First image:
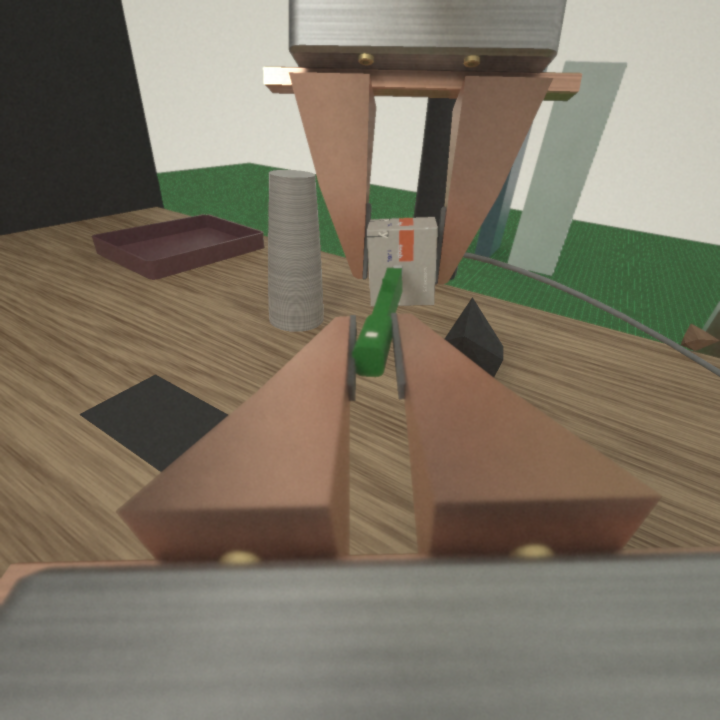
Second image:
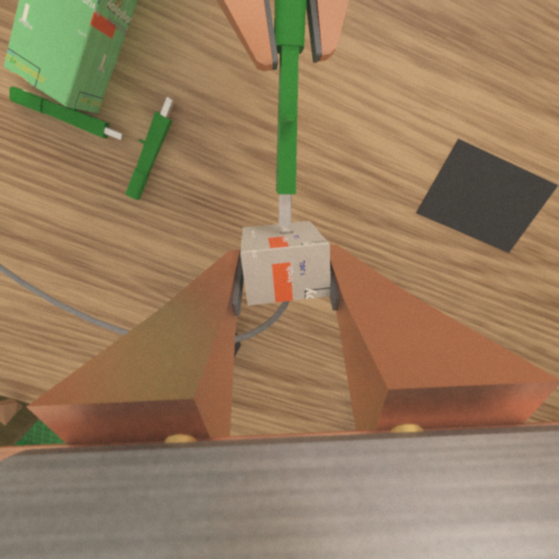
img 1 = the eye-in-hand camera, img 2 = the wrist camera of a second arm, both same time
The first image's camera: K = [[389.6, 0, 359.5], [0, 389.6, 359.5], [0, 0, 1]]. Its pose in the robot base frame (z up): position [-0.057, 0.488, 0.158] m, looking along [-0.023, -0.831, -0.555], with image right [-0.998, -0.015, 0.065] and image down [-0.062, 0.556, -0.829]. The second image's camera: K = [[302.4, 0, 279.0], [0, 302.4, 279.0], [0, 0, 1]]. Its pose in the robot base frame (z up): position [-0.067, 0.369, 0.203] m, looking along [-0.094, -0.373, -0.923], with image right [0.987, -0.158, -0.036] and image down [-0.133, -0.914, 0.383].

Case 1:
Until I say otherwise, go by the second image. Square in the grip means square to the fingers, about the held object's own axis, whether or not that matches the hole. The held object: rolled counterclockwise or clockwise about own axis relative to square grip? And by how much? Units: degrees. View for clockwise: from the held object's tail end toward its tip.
0°
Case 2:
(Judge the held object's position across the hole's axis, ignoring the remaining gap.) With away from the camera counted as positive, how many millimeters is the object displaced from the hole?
-2.2 mm
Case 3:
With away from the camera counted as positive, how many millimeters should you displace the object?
2.2 mm
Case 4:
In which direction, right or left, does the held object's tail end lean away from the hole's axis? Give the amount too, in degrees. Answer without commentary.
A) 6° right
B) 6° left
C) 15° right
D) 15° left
A
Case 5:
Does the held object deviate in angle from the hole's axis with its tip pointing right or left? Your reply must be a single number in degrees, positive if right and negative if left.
-6
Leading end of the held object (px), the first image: (397, 270)
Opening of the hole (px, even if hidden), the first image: (396, 273)
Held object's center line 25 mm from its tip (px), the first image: (389, 297)
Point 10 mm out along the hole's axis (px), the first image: (395, 282)
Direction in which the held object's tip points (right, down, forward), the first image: [0.19, -0.53, 0.82]
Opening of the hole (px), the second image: (286, 232)
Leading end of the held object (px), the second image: (284, 224)
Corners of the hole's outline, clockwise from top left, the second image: (279, 231), (292, 230), (293, 233), (280, 234)
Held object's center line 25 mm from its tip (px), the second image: (286, 139)
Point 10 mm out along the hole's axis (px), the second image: (284, 201)
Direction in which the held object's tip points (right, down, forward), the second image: [-0.02, 0.92, 0.39]
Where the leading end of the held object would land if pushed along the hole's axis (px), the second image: (285, 234)
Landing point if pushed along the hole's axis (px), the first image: (397, 267)
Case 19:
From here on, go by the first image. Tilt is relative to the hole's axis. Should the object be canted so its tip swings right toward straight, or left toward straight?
Left
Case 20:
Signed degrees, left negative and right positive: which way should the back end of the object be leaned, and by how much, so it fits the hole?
+6°
